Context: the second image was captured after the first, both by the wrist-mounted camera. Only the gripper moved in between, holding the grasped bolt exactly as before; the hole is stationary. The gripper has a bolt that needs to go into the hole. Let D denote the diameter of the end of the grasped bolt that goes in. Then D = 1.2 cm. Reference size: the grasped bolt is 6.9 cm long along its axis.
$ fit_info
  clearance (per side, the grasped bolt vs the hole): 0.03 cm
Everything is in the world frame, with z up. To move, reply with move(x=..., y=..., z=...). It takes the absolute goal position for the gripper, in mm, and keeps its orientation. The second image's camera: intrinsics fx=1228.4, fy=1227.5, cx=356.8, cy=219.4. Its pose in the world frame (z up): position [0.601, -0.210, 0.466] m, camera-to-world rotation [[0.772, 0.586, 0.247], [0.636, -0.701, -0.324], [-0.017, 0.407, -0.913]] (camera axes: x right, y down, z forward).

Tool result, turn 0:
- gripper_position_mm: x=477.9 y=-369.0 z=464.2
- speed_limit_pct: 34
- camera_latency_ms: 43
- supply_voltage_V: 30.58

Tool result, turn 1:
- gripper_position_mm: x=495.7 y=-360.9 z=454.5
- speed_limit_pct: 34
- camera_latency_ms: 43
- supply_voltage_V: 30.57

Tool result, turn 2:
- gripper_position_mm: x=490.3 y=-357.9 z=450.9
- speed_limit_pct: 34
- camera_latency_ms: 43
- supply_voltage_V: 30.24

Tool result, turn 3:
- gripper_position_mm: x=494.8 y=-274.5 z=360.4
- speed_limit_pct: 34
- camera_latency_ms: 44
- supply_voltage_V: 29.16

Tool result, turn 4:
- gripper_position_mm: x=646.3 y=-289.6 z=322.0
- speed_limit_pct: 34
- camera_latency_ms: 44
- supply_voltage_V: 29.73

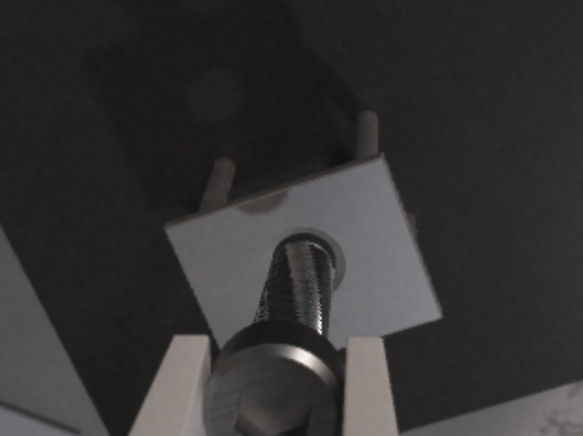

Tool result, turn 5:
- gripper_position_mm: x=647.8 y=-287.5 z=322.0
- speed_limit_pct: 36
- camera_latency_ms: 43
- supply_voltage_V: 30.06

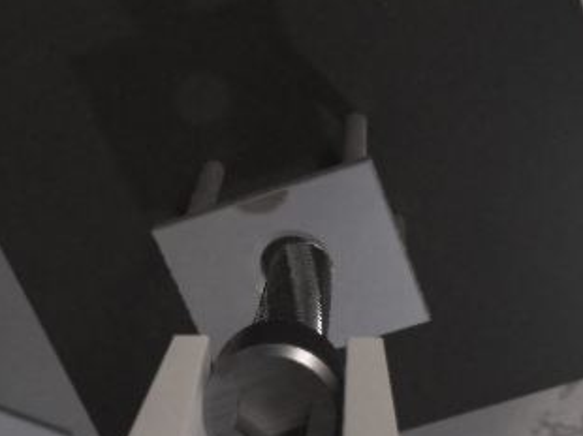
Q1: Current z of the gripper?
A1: 322.0
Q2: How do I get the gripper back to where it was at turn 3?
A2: move(x=494.8, y=-274.5, z=360.4)
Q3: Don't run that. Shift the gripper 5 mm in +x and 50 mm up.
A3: move(x=652.8, y=-287.5, z=372.0)
